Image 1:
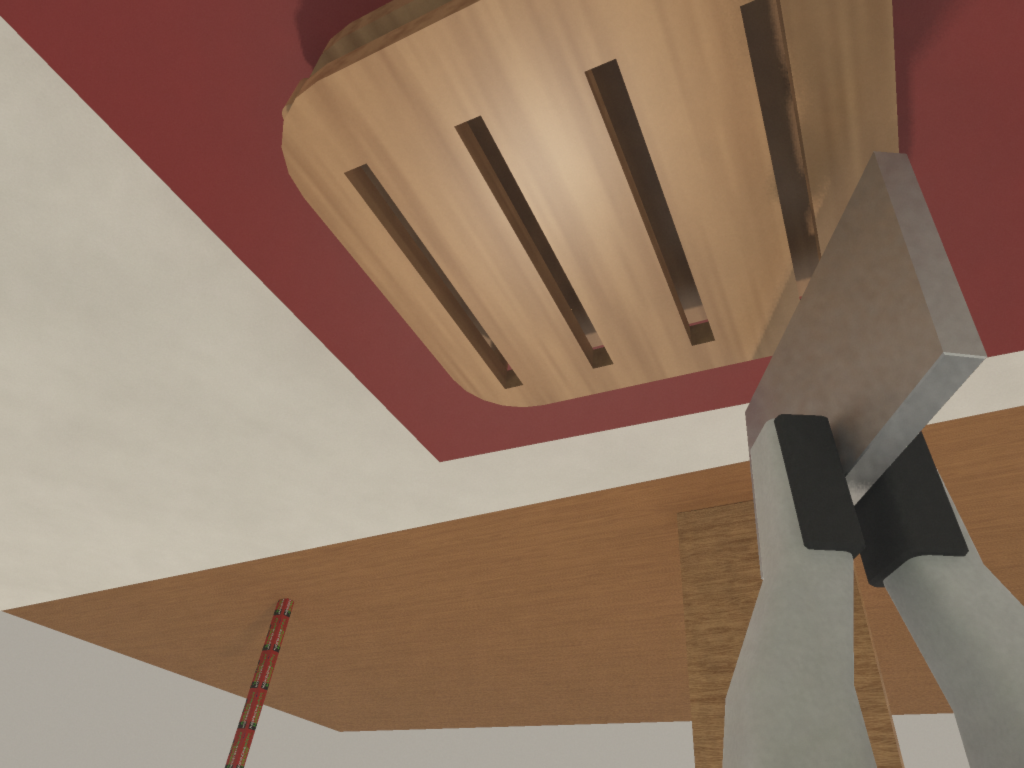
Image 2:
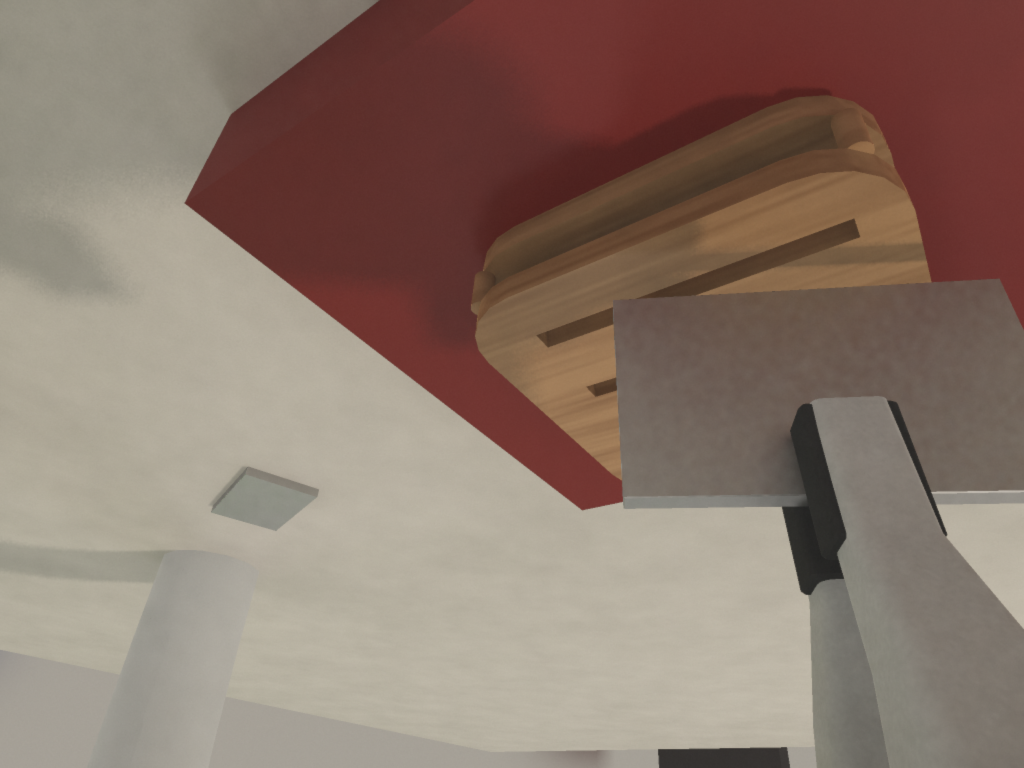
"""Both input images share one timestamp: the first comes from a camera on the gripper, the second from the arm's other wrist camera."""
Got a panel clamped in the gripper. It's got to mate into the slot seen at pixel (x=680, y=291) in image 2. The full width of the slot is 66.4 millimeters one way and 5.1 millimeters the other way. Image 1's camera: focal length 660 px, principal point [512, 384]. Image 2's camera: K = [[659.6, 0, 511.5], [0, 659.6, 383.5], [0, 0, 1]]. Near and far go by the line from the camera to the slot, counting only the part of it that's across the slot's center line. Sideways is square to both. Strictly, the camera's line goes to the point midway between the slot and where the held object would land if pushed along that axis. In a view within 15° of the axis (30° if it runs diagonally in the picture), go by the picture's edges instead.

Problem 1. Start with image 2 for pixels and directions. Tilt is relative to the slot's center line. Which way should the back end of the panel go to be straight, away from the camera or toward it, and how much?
Toward the camera, 3 degrees.
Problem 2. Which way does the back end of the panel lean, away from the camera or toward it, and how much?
Away from the camera, 3 degrees.
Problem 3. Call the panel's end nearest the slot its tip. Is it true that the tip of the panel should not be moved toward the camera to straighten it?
Yes
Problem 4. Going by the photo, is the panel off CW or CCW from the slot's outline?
It's off 26° CW.
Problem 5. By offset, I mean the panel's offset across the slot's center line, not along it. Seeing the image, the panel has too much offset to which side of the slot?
The right
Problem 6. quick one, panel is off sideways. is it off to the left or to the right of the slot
to the right
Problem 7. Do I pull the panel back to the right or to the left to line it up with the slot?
left
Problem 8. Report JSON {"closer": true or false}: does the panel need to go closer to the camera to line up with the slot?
{"closer": false}
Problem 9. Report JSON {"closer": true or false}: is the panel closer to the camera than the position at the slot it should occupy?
{"closer": true}
